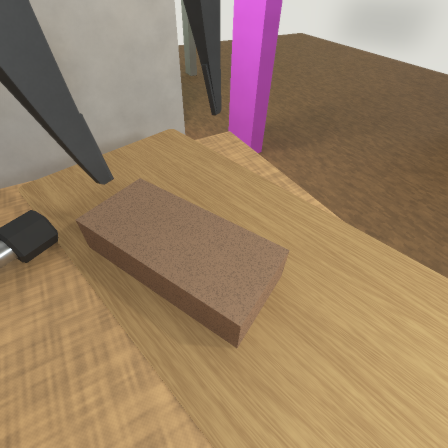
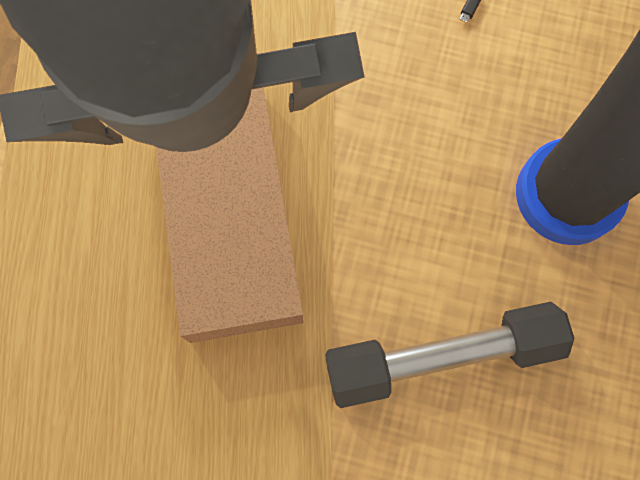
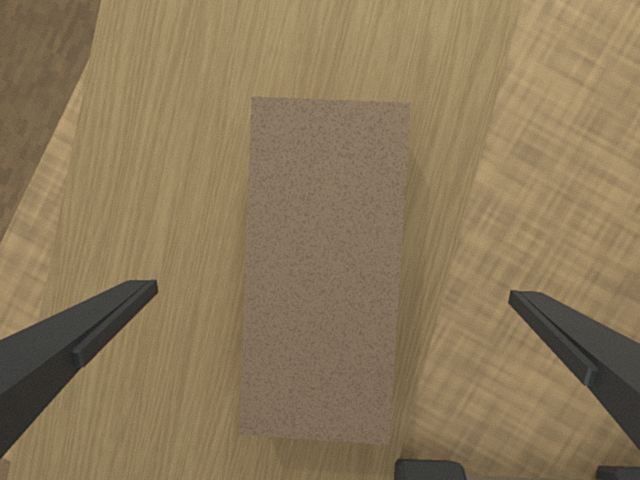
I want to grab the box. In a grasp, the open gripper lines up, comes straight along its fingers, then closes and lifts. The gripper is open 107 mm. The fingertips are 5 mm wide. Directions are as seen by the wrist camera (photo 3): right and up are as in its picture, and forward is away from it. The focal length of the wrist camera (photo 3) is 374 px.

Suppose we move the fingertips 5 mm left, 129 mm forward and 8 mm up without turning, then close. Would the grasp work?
Yes

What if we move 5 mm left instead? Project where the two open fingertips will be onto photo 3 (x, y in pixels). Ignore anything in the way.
(141, 285) and (490, 296)

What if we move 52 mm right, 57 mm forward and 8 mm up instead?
(323, 252) and (558, 259)

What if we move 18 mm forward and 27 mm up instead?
(180, 205) and (482, 212)

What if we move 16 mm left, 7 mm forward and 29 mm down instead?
(120, 370) and (448, 382)
